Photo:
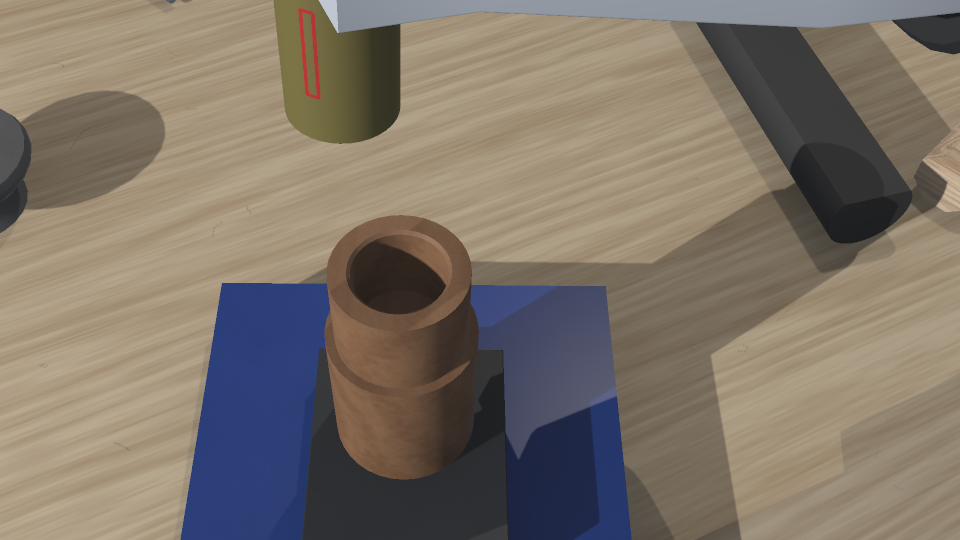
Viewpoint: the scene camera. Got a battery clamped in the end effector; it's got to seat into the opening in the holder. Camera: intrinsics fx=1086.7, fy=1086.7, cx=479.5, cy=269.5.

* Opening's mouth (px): (399, 270)
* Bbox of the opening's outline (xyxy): [349, 232, 448, 311]
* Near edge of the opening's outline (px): (402, 311)
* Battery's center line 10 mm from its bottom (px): (340, 56)
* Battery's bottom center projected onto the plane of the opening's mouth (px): (359, 277)
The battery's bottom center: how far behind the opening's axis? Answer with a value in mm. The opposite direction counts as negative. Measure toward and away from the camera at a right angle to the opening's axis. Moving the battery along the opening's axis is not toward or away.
-1.0
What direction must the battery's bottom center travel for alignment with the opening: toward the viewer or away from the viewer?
Away
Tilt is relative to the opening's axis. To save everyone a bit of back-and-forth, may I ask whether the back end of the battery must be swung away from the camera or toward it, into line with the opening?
Toward
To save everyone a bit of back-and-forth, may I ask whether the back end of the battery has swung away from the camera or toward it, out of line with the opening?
Away
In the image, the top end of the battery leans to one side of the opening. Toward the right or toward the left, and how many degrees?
Toward the right, 1.6°
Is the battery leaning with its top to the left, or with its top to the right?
Top to the right
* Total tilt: 4.6°
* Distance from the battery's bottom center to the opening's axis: 7.9 mm
